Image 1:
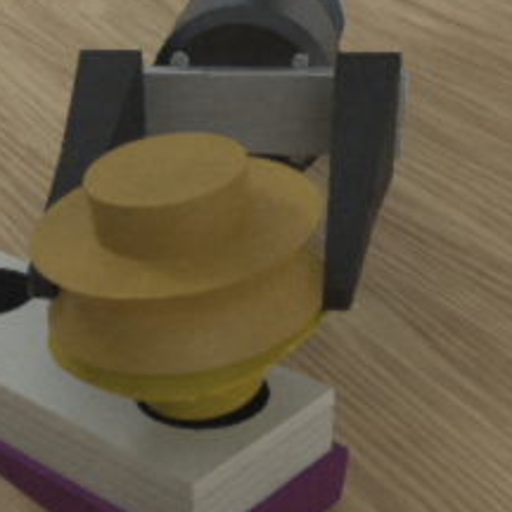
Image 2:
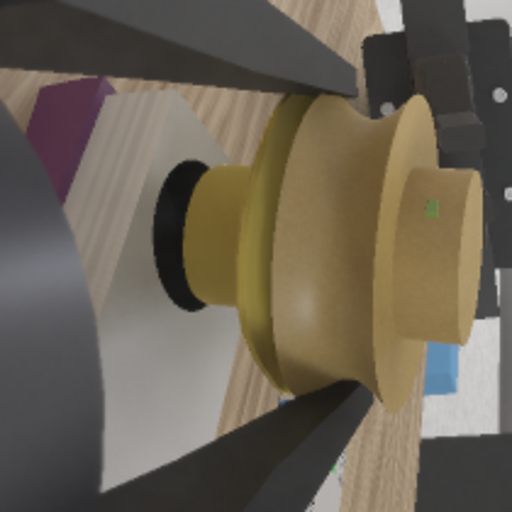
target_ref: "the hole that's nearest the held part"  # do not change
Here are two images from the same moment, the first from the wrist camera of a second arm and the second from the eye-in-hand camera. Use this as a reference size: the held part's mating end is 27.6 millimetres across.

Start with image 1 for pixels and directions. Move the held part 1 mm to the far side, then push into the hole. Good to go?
No. Tilt the held part's back end 7 deg right and 5 deg to the far side, pivoting on its tip. Then make that move, and guide it straight in.
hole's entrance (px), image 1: (201, 391)
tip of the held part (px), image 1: (201, 381)
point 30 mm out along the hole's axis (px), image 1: (199, 267)
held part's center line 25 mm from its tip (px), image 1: (184, 283)
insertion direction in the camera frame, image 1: [0.03, 0.87, 0.50]
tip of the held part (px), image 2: (212, 233)
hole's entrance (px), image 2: (194, 234)
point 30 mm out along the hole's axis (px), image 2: (335, 231)
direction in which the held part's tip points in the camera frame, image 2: [-0.95, -0.06, 0.30]
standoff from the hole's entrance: 3 mm
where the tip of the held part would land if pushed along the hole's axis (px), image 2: (197, 233)
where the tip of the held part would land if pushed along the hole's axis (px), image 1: (201, 394)
